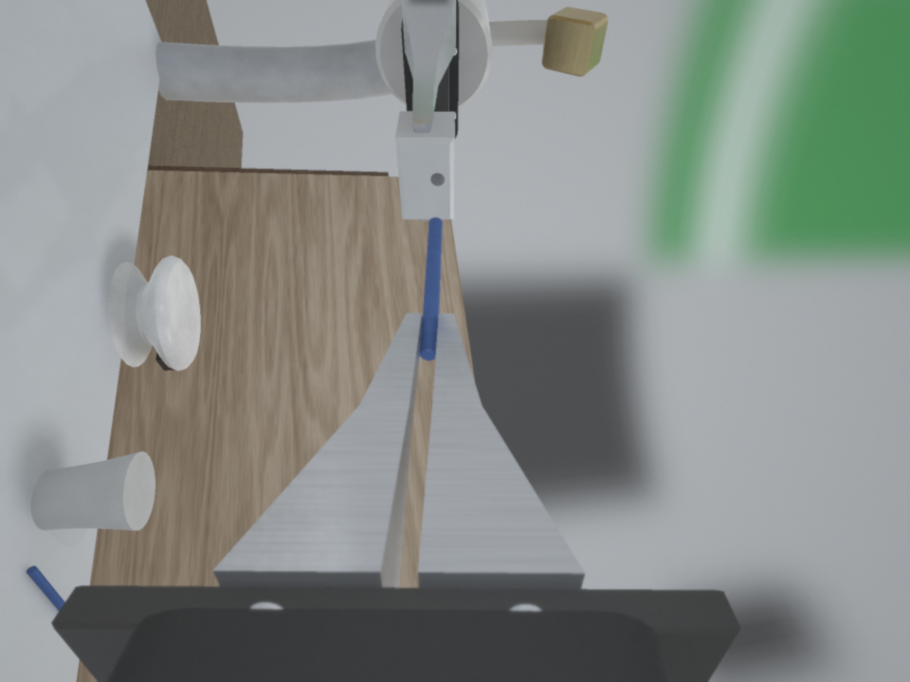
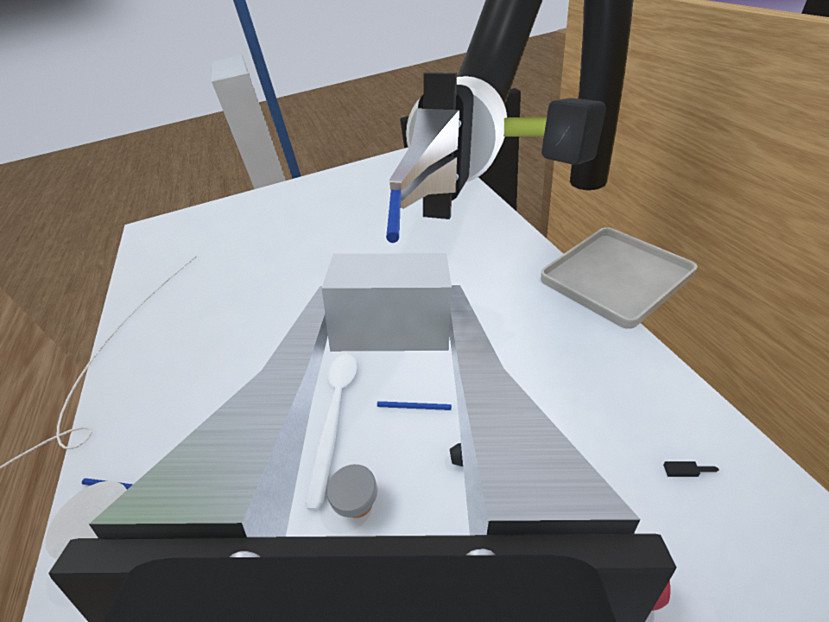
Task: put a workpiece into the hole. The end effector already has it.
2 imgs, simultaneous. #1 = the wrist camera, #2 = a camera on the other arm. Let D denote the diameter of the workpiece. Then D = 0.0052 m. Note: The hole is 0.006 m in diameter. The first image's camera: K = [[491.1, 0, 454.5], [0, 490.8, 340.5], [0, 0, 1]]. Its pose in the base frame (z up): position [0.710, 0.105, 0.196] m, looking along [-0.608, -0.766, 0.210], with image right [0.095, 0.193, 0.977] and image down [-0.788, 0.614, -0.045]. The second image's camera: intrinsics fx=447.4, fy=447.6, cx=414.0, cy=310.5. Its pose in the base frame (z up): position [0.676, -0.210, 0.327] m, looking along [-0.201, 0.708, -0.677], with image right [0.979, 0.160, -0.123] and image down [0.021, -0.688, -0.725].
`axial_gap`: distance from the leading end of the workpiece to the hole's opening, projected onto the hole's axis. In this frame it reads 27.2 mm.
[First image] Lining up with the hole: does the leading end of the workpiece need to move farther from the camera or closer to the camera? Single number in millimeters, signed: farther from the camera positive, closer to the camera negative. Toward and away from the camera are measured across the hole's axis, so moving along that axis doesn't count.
-1.9
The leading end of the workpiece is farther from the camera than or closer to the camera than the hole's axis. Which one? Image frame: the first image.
Farther
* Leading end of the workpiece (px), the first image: (435,222)
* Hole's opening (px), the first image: (437,179)
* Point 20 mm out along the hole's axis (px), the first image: (436,207)
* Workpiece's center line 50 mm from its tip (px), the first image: (430,317)
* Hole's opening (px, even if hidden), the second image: (395,269)
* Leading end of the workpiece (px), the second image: (392,237)
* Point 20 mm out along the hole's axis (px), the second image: (397,244)
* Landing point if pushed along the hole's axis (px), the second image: (390,269)
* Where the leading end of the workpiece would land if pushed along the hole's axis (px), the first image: (437,183)
